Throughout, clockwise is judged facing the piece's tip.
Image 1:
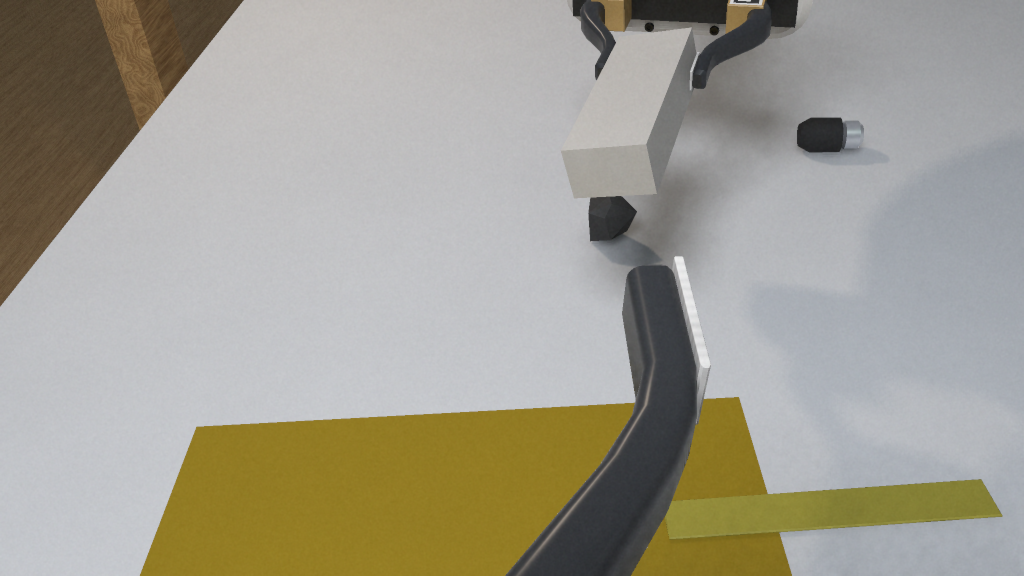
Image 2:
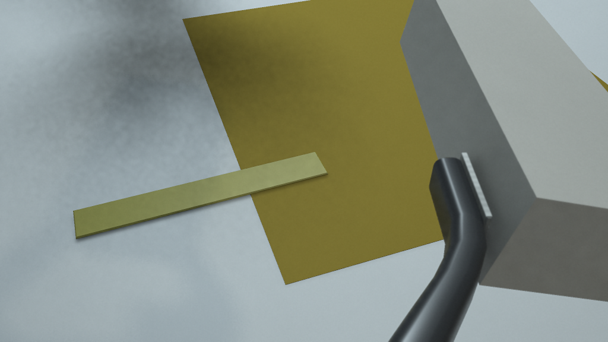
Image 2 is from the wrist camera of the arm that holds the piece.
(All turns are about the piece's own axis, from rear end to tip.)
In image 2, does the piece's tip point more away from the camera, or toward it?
Away
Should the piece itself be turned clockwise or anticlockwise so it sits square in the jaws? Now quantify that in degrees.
Clockwise, 11 degrees
